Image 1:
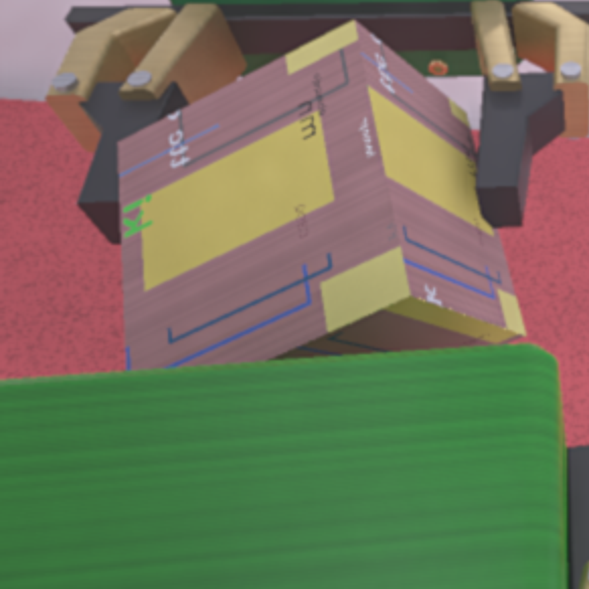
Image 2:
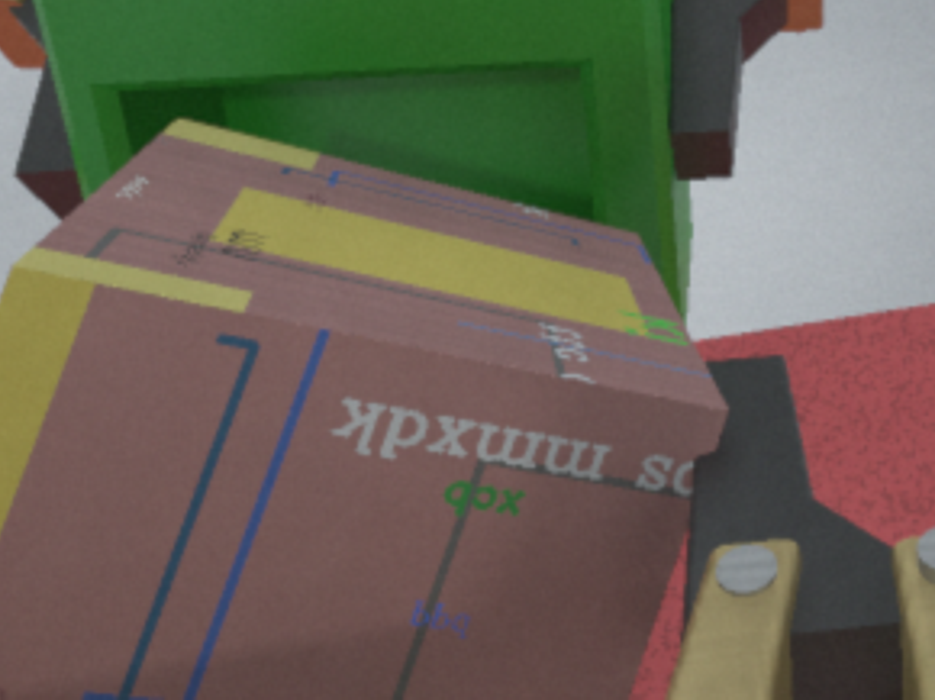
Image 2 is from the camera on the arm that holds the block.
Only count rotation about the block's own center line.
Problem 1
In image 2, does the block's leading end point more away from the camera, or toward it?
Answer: Away

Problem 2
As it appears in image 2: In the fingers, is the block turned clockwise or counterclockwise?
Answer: Clockwise

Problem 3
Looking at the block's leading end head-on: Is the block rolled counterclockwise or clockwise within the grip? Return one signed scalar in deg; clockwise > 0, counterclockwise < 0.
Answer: -22.2

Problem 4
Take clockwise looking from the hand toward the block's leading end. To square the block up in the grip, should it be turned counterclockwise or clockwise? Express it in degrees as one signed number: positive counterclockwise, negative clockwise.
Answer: 22.2
